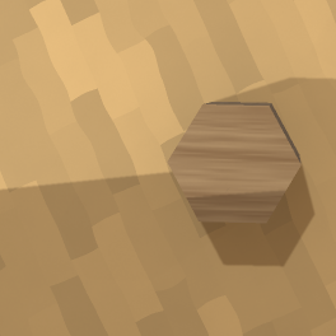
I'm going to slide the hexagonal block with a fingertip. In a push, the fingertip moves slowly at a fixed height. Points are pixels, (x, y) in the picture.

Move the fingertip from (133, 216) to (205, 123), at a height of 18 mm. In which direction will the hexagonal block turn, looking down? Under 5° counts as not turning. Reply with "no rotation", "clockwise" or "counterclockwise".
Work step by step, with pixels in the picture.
In the picture, it goes mostly up.
The center of mass is at (237, 157).
The push's line passes left of the center of mass.
Pushing up, left of the center of mass, turns it clockwise.
Answer: clockwise
